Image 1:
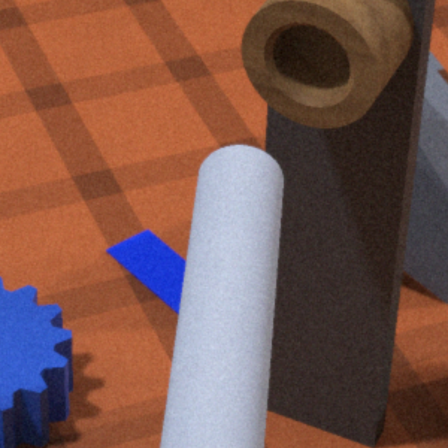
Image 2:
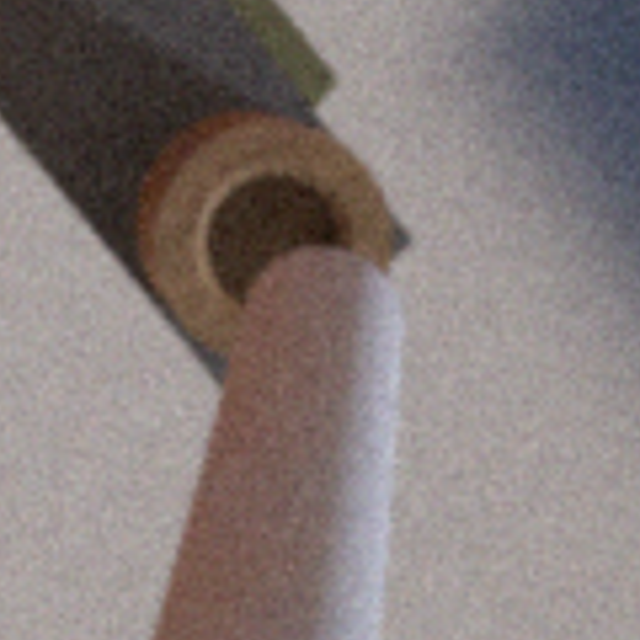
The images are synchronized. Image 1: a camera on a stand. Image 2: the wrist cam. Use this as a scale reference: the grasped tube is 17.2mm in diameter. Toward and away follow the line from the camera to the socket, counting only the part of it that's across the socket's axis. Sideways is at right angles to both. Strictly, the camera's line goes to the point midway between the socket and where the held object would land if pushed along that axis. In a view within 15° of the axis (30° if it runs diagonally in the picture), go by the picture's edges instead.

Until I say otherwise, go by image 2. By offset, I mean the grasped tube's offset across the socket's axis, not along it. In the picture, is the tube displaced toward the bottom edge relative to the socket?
Yes

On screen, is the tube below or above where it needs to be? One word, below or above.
below

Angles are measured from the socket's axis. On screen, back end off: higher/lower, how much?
Lower, 15°

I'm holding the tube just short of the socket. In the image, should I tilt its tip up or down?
Down

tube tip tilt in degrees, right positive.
15

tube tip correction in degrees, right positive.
-15
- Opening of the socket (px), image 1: (308, 65)
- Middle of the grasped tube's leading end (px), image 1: (240, 180)
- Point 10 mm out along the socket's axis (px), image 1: (290, 89)
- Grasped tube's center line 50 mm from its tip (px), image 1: (222, 347)
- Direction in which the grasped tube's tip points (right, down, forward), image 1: [0.07, -0.56, 0.83]
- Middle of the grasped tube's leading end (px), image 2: (322, 321)
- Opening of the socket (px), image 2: (274, 244)
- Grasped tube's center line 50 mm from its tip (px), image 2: (279, 575)
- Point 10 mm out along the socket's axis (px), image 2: (289, 254)
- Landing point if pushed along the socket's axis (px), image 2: (254, 263)
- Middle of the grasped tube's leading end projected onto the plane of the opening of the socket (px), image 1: (324, 69)

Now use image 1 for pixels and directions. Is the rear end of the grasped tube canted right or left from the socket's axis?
Right

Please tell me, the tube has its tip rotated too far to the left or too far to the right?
Too far to the left.
